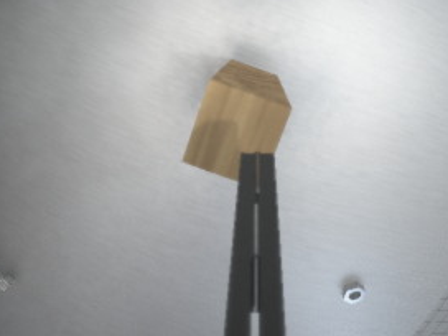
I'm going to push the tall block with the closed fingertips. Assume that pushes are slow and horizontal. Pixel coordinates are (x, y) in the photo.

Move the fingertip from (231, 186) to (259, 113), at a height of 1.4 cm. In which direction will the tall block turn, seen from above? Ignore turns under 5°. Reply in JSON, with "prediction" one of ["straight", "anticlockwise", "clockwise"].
{"prediction": "anticlockwise"}
